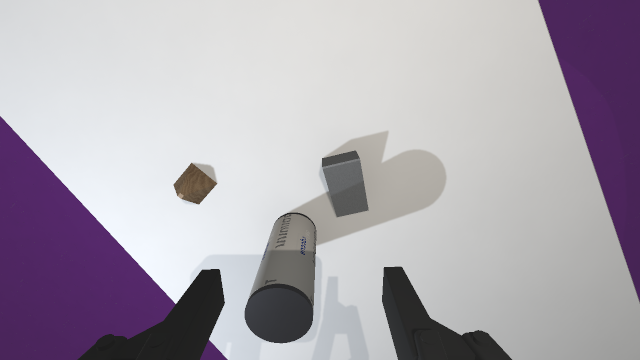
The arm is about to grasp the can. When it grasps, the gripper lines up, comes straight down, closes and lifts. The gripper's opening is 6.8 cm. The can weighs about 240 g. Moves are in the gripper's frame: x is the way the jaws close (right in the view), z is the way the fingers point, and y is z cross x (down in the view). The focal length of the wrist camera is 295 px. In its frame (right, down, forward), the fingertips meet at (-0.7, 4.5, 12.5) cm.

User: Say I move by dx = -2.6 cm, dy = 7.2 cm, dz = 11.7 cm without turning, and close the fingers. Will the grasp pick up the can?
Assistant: Yes
